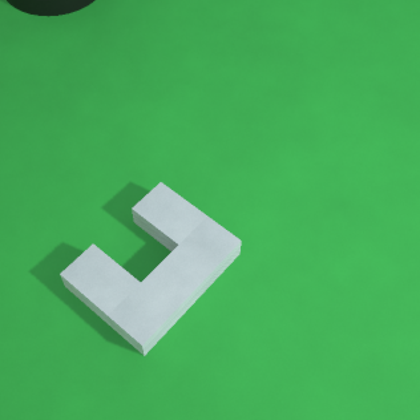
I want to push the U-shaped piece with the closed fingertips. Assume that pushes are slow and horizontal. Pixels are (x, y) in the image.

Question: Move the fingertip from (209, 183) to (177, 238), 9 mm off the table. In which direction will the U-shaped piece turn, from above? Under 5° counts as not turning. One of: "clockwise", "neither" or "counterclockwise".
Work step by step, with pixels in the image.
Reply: In the image, it goes mostly down.
The center of mass is at (157, 267).
The push's line passes through the center of mass.
Pushing down, through the center of mass, slides it with almost no turn.
Answer: neither
